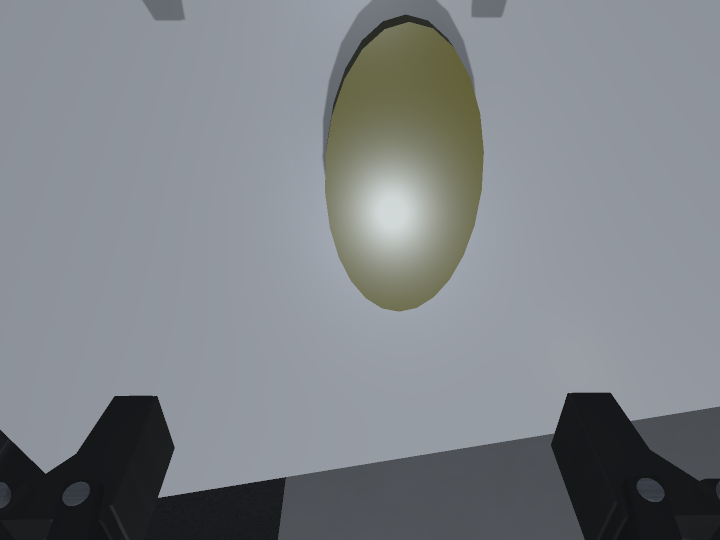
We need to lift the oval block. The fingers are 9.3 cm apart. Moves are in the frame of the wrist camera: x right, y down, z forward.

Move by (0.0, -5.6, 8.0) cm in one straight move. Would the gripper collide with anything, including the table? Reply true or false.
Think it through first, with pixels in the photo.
Path of the gripper's tip: (362, 421) to (360, 219)
Height above the table: 12.8 cm to 3.0 cm
Nothing is in the way.
Answer: false

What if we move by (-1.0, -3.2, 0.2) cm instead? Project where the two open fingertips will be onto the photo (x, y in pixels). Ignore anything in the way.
(127, 288) and (512, 285)

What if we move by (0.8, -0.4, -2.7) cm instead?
(154, 446) and (656, 442)

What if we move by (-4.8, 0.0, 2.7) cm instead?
(37, 395) and (358, 392)

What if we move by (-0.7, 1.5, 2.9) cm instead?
(179, 443) and (496, 441)
